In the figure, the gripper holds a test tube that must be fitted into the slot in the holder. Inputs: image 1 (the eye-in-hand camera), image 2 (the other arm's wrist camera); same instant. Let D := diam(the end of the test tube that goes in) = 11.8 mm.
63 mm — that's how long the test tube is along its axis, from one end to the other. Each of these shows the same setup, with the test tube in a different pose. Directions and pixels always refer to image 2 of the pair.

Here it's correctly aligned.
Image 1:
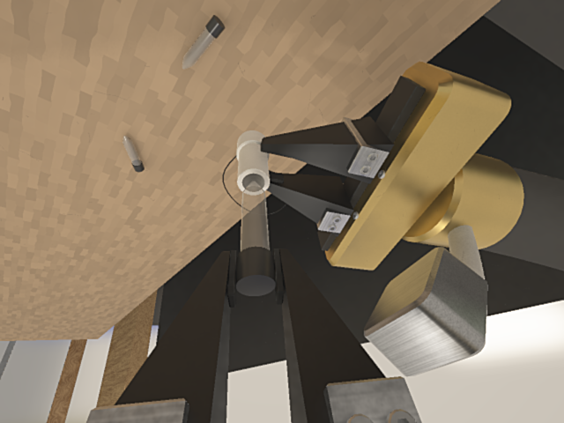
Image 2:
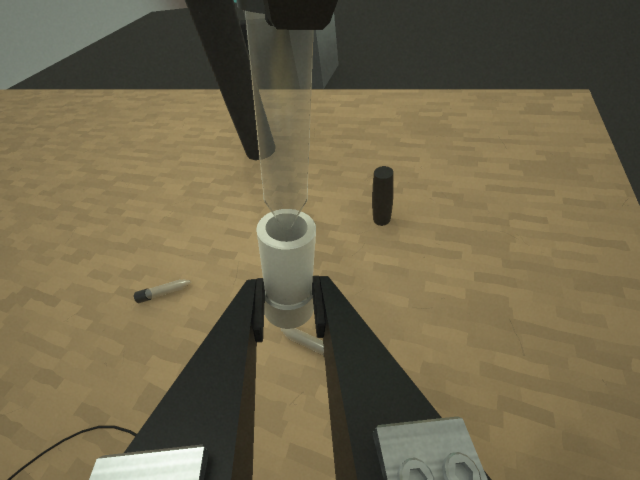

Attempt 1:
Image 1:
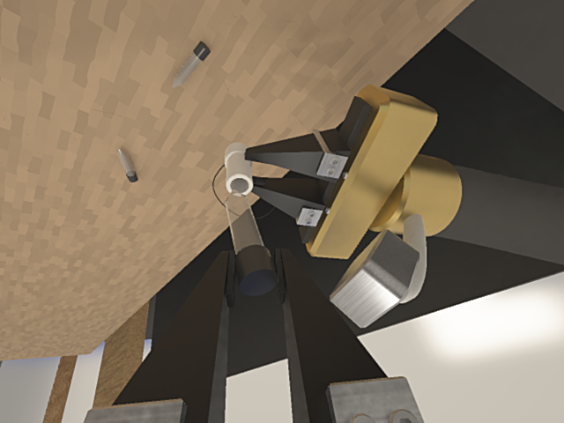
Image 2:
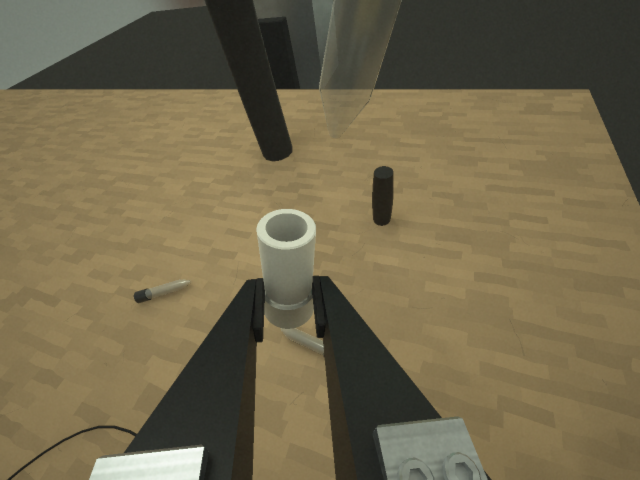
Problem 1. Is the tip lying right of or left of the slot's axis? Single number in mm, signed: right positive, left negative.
12.2
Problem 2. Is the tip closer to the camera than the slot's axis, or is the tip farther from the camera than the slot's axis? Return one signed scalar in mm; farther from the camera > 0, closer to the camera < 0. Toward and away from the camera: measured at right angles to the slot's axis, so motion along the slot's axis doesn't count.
7.0
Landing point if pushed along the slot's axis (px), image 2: [326, 213]

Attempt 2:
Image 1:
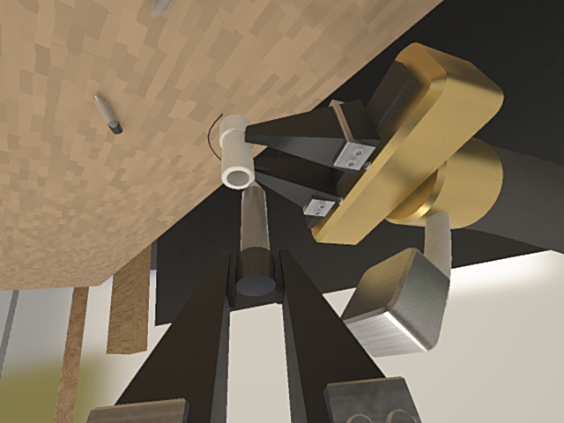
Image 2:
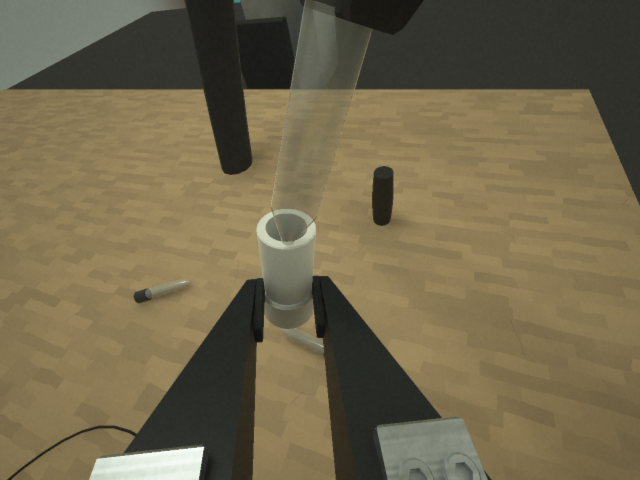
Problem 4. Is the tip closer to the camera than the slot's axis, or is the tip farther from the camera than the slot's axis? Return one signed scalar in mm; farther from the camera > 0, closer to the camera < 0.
-8.3
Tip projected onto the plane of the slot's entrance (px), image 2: [287, 247]

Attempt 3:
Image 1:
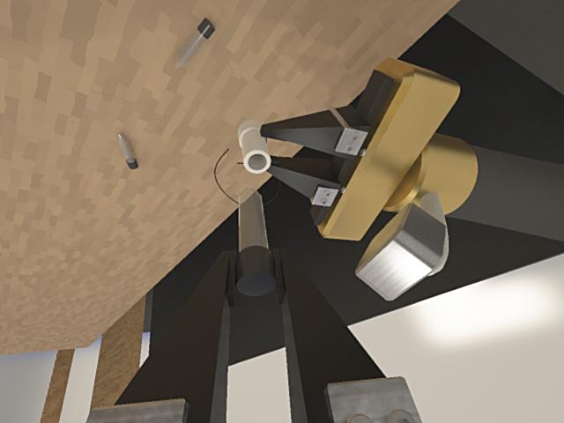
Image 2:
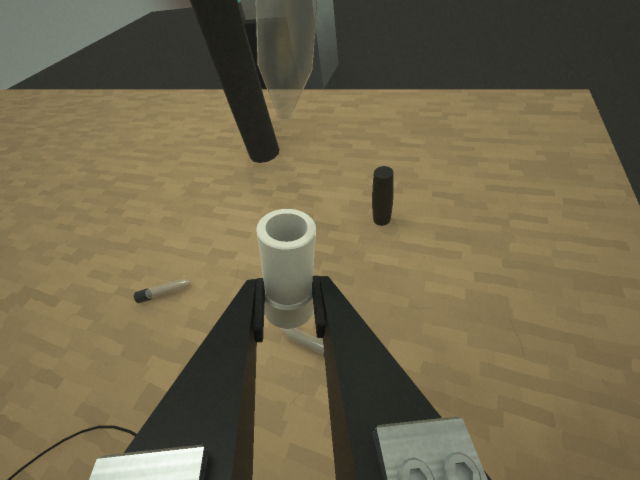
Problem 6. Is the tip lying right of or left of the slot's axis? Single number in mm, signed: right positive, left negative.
0.2
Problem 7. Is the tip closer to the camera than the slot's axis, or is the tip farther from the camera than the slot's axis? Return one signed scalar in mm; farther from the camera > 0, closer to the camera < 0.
7.7
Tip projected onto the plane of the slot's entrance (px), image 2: [286, 210]
